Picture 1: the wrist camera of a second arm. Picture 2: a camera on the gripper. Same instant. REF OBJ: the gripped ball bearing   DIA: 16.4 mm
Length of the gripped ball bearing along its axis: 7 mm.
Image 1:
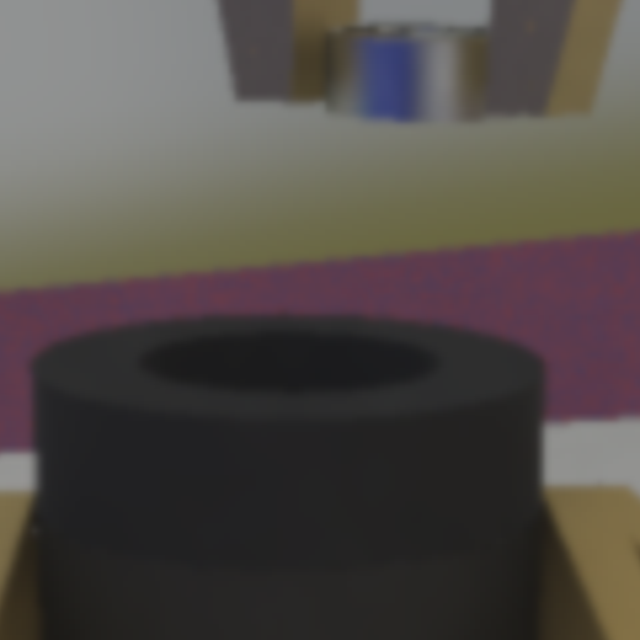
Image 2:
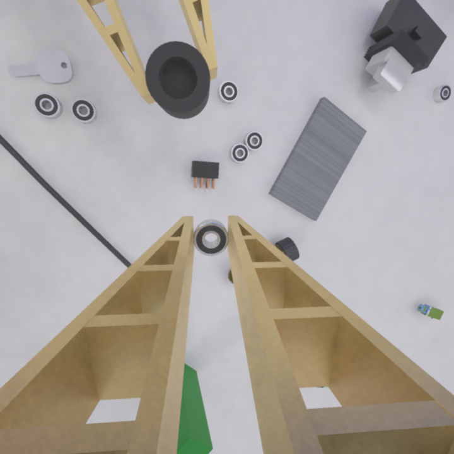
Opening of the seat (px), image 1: (290, 360)
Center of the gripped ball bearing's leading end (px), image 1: (423, 112)
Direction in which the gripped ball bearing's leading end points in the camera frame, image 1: [-0.02, 0.96, 0.28]
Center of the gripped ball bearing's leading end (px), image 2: (210, 235)
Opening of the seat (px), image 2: (178, 78)
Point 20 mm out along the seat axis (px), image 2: (173, 63)
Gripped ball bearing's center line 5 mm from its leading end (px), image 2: (211, 238)
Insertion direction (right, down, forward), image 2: [-0.08, -0.27, 0.96]
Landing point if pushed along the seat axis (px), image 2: (210, 231)
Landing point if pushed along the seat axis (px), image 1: (422, 191)
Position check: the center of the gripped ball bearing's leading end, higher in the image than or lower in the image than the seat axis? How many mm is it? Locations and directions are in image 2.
Lower, 70.4 mm
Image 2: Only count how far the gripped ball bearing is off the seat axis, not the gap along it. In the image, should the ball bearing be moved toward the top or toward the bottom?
Top
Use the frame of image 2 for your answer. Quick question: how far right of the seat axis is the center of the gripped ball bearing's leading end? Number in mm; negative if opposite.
13.1
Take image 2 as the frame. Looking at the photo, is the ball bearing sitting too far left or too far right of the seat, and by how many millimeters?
Too far right, 13.1 mm
